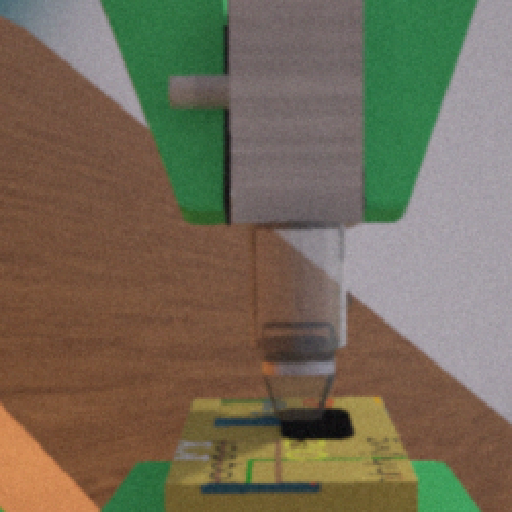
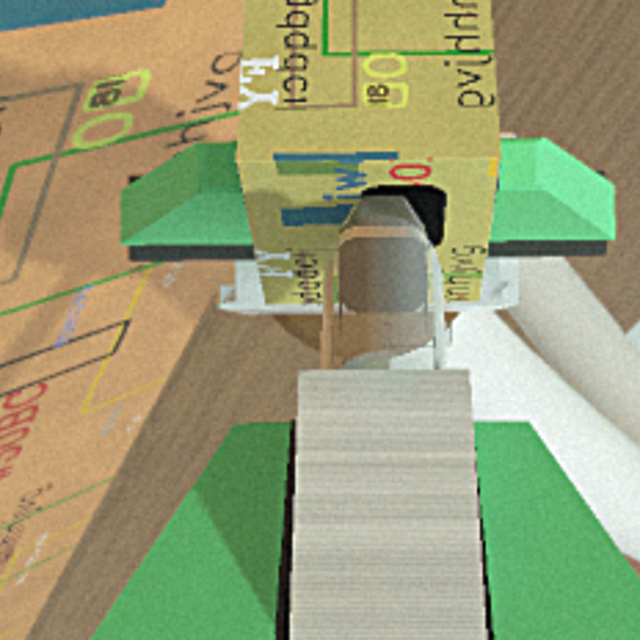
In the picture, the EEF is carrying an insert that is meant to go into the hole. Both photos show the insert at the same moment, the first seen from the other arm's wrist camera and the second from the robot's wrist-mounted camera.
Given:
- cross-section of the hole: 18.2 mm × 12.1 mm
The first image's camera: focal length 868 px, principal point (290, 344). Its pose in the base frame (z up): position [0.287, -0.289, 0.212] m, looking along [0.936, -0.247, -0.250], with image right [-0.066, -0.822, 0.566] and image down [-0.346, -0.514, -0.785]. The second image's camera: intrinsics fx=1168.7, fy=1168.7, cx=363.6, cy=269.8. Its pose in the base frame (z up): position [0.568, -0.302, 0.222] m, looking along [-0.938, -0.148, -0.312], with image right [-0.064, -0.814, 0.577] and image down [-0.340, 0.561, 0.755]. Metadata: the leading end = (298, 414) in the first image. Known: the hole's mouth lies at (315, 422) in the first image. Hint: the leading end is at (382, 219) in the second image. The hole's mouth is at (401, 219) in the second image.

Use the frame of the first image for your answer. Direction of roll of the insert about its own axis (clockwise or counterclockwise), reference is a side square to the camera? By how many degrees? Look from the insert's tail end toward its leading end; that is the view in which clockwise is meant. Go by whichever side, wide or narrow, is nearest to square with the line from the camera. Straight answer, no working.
Counterclockwise, 1°
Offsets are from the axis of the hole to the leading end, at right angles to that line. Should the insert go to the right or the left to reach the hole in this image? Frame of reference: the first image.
The right
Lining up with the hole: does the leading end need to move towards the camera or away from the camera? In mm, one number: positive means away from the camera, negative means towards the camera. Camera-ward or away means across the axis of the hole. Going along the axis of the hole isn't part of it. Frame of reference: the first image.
-1.6
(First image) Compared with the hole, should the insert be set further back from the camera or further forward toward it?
Further forward
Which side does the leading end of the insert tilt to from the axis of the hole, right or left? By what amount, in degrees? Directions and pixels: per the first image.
0°
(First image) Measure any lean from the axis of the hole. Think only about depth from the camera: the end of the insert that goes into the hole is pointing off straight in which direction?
Toward the camera
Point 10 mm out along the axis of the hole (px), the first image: (315, 364)
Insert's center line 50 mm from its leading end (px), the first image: (295, 108)
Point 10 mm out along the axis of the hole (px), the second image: (403, 282)
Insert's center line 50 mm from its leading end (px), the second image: (386, 567)
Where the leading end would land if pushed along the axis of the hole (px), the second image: (382, 213)
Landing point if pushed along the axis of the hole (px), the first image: (298, 420)
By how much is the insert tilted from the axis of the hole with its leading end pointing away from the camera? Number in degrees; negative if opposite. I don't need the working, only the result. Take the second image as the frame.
7
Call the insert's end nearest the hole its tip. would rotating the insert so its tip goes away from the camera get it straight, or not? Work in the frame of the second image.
no
